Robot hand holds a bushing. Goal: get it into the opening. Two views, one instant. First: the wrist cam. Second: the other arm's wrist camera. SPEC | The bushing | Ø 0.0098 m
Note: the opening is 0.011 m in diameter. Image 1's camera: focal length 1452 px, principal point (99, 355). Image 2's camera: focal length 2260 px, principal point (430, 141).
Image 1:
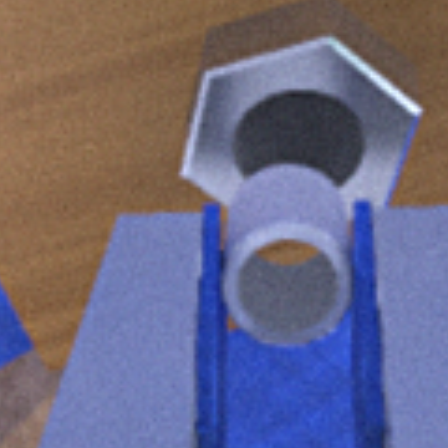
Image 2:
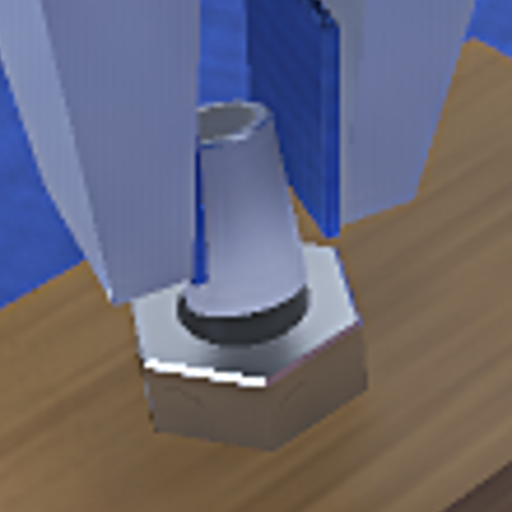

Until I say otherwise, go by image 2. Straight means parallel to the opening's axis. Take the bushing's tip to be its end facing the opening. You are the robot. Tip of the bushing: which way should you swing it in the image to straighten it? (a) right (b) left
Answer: b
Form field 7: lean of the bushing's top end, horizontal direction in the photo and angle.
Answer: Left, 6.0°
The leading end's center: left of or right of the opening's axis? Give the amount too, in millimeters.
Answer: 0 mm
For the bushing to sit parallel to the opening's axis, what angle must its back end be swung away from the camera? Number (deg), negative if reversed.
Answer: -16.1
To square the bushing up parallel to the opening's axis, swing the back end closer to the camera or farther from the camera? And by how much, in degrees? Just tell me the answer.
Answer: 16.1 deg closer
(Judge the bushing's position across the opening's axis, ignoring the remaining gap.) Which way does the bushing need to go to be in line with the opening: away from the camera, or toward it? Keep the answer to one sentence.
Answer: It needs to go away from the camera.
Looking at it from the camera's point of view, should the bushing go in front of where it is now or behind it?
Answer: behind
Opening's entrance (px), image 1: (298, 146)
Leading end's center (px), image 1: (287, 222)
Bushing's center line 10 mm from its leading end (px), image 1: (287, 266)
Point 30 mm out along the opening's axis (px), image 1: (304, 397)
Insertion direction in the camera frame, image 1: [0.09, -0.67, 0.74]
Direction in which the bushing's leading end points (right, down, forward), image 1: [0.12, -0.42, 0.90]
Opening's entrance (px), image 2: (243, 302)
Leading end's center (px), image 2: (247, 288)
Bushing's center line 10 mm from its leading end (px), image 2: (220, 172)
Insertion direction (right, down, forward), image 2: [0.04, 0.81, 0.59]
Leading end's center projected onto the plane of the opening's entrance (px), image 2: (252, 335)
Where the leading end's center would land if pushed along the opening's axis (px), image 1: (286, 187)
